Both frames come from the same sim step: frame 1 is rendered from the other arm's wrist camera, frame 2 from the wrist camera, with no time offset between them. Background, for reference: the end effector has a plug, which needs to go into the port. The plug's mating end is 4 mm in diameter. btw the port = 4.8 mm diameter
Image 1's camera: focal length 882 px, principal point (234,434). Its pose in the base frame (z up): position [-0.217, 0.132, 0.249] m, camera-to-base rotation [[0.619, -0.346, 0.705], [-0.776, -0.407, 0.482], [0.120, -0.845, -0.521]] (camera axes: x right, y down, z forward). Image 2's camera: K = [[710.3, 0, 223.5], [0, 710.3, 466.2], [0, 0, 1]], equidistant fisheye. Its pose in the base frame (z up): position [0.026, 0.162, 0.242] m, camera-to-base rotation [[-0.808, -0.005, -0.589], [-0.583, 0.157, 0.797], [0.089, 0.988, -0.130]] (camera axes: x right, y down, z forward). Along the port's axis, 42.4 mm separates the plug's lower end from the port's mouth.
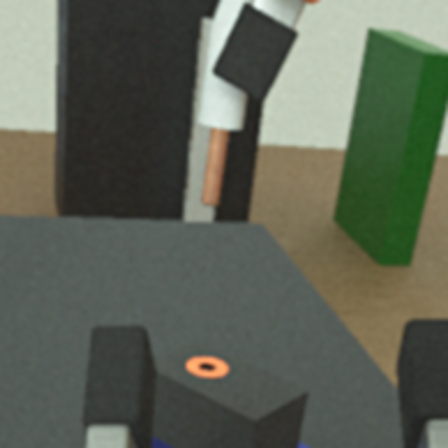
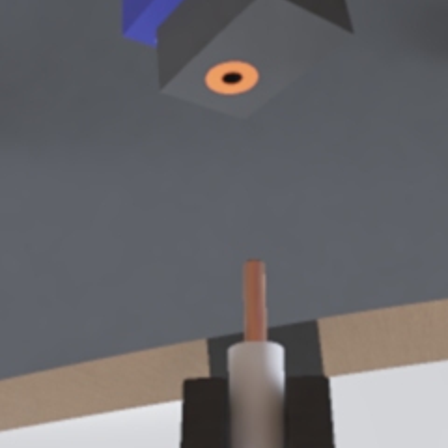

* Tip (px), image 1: (208,204)
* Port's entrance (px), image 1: (207,367)
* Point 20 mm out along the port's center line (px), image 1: (215,295)
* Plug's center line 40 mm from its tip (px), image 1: (235,17)
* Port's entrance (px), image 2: (232,78)
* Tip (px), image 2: (253,262)
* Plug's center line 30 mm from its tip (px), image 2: (256,413)
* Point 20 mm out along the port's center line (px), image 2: (241,154)
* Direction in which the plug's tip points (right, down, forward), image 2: [-0.01, -0.99, 0.16]
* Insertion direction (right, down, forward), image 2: [-0.09, -0.99, 0.13]
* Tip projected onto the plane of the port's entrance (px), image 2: (233,89)
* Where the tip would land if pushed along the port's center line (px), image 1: (191,365)
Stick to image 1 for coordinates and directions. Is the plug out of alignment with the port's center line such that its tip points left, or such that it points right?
Left
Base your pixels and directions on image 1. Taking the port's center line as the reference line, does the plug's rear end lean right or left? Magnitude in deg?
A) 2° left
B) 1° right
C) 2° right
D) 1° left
C
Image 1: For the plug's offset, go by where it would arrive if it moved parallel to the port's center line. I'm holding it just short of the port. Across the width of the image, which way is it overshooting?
To the left.
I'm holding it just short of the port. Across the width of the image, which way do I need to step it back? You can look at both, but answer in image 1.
To the right.
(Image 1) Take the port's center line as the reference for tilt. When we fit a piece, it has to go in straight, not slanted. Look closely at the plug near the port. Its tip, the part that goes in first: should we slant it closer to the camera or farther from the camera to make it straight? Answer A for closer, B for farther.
B
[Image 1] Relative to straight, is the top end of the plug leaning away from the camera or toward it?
It leans 5 degrees away from the camera.
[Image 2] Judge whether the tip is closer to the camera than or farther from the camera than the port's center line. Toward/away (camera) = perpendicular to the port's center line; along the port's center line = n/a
Farther
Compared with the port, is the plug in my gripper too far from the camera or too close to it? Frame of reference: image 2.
It's too far from the camera.
